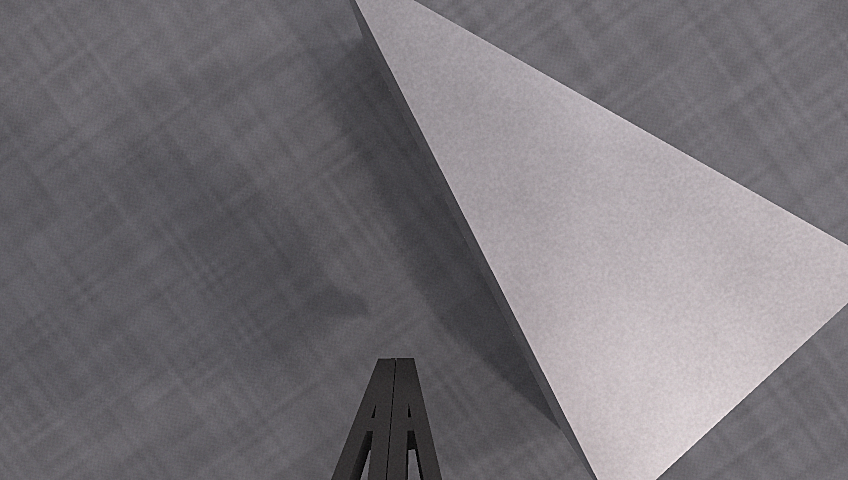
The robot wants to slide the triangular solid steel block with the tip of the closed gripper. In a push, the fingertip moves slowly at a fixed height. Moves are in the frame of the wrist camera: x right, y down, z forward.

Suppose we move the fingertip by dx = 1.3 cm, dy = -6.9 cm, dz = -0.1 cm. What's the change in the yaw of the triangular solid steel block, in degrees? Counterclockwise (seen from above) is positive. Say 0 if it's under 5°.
-17

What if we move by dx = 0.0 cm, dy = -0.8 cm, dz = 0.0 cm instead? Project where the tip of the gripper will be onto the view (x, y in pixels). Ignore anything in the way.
[396, 331]
